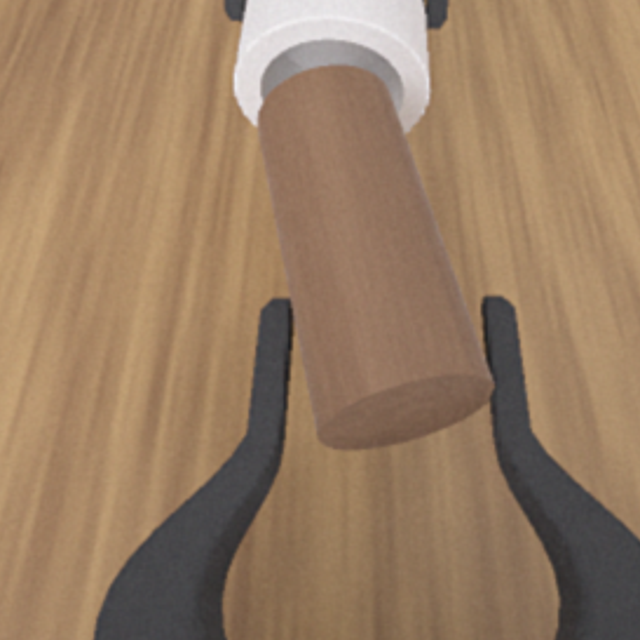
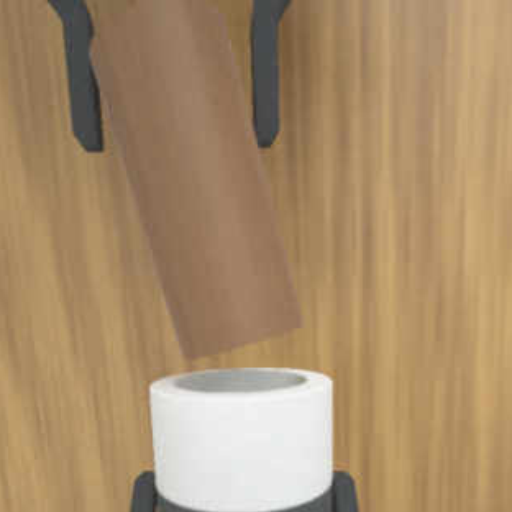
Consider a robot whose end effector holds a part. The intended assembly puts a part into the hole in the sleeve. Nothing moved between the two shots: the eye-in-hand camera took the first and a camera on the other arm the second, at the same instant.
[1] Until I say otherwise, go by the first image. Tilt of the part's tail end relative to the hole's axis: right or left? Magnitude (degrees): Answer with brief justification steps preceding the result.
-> Leading end at (325, 115)
50 mm back along its center line: (407, 414)
If it were straight, that would be at (306, 424)
The difference has a component of 100.7 px right
At about 8.25 px/mm, that's 100.7 / 8.25 = 12.2 mm
Its tail end leans asin(12.2 / 50) = 14° that way, so its leading end points left
Final answer: 14 degrees right
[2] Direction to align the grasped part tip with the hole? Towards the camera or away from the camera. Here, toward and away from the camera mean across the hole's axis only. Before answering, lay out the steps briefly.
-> The first image: leading end at (325, 115), hole at (332, 94)
The second image: leading end at (243, 341), hole at (240, 380)
Let g be the gap along the axis, d the offset away from the first image's camera, and s the offset to the right in the first image
s ≈ -0.9 mm
In the first image it looks 3.5 mm out along the axis: 0.71 g + 0.7 d = 3.5
In the second image it looks 6.9 mm out along the axis: 0.99 g + 0.17 d + 0.01 s = 6.9
Solving: g = 7.4 mm, d = -2.5 mm
Final answer: Away
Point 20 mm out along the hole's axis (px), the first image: (327, 187)
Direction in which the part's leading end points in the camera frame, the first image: [-0.25, -0.78, 0.57]
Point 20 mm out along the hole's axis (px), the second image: (237, 270)
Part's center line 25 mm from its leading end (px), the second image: (202, 199)
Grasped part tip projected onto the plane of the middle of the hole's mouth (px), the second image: (244, 382)
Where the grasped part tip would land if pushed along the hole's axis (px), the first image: (327, 83)
